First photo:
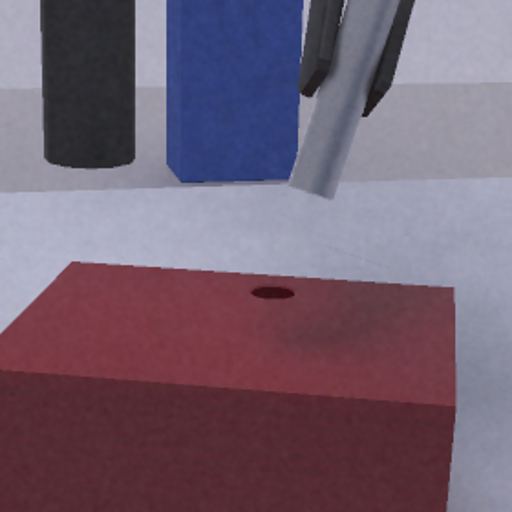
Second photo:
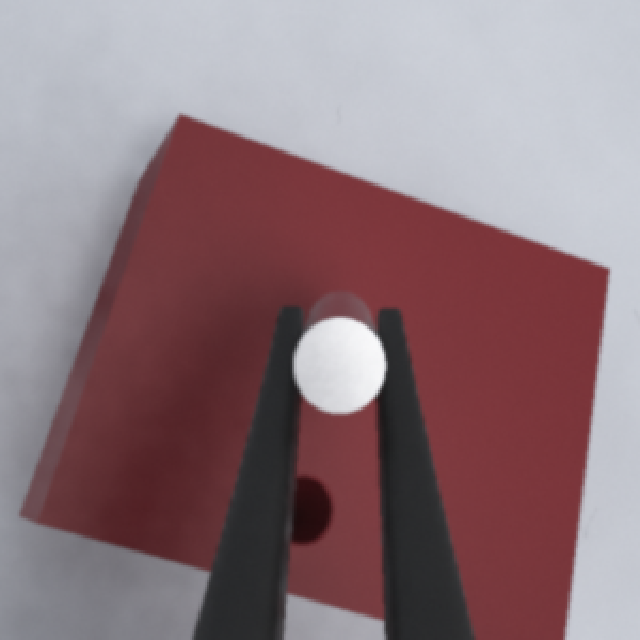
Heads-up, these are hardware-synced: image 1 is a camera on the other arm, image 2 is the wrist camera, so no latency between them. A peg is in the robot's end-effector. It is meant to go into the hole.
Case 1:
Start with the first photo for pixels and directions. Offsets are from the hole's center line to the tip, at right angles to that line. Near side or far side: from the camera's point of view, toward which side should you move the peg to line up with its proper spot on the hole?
Far side
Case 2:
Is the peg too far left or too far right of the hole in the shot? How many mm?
Right, 7.1 mm
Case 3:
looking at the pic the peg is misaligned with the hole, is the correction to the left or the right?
to the left
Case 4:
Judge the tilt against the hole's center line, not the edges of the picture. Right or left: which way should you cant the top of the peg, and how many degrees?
Left, 16 degrees
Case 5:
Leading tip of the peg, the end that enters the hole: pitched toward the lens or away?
Toward the lens
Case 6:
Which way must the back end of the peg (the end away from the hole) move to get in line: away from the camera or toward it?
Toward it
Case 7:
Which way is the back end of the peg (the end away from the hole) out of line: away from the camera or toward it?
Away from the camera
